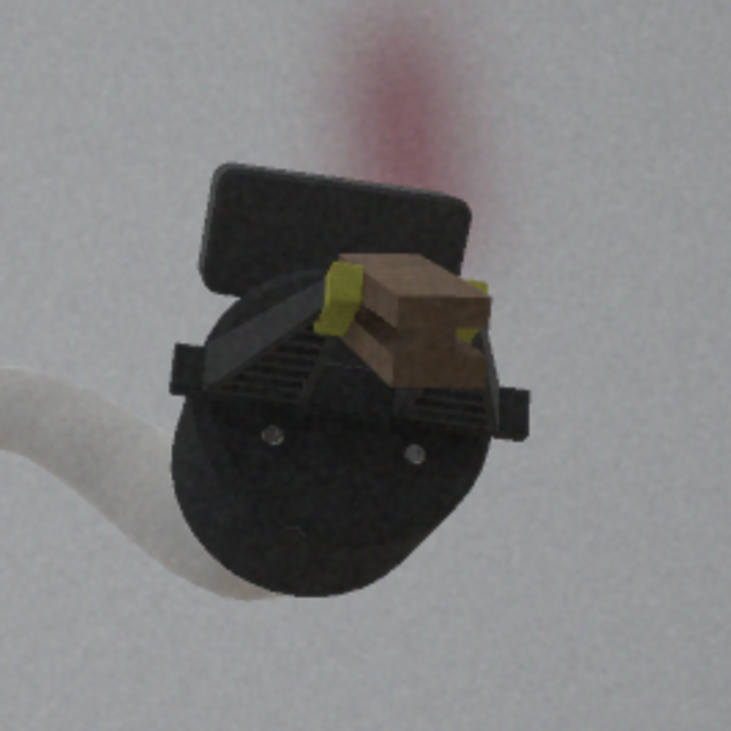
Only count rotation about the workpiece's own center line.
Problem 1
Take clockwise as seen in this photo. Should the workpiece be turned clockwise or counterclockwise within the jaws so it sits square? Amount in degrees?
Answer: Clockwise, 6.5 degrees
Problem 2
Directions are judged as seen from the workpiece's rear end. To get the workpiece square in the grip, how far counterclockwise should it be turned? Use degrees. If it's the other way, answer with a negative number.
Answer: 6.5
